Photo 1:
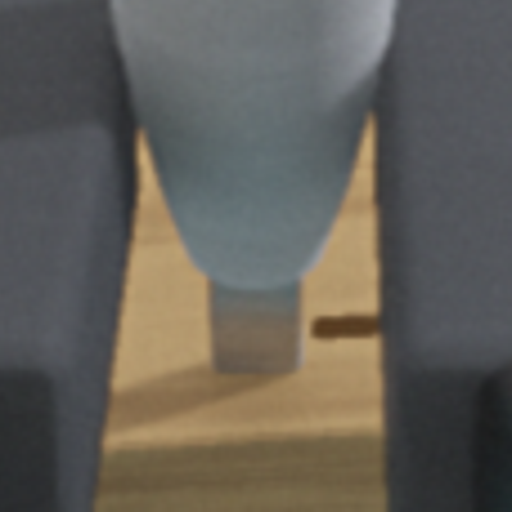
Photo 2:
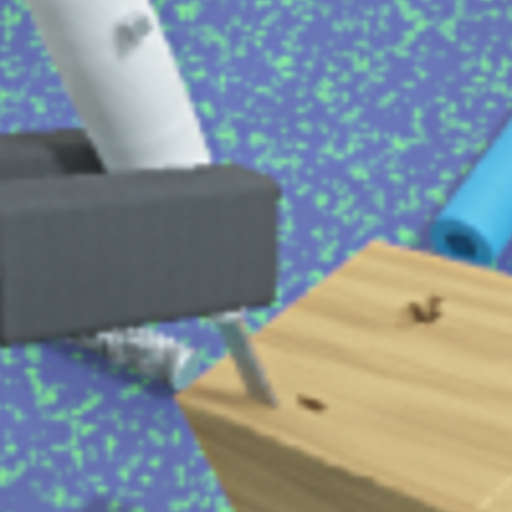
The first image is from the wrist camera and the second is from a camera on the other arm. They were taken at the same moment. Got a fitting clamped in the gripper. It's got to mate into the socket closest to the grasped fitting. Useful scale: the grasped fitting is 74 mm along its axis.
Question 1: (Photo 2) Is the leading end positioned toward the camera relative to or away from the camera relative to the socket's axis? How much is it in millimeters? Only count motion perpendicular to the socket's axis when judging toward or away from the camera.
4.3 mm away

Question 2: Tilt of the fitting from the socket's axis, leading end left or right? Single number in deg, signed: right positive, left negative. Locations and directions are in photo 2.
-1

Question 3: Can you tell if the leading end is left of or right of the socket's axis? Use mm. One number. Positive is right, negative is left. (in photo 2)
-4.4

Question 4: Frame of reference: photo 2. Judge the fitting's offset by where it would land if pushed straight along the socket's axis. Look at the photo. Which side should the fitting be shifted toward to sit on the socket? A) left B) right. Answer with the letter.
B

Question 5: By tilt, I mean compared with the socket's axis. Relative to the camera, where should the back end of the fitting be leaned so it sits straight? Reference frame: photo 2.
Away from the camera

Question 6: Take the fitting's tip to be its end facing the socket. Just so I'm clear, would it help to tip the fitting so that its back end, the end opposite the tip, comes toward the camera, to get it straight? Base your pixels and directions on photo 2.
No

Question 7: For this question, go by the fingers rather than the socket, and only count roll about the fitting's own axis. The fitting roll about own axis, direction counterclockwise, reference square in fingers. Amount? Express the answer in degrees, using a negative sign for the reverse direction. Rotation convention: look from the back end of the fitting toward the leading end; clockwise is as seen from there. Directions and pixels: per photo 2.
0
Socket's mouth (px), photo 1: [356, 326]
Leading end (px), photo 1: [255, 364]
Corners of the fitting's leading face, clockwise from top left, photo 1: [210, 353], [301, 354], [301, 374], [209, 374]
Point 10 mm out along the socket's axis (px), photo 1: [352, 234]
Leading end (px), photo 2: [264, 400]
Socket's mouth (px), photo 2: [309, 403]
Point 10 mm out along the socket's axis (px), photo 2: [276, 331]
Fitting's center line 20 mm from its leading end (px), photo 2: [199, 254]
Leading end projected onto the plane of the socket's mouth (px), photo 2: [264, 401]
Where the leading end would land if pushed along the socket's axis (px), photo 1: [256, 366]
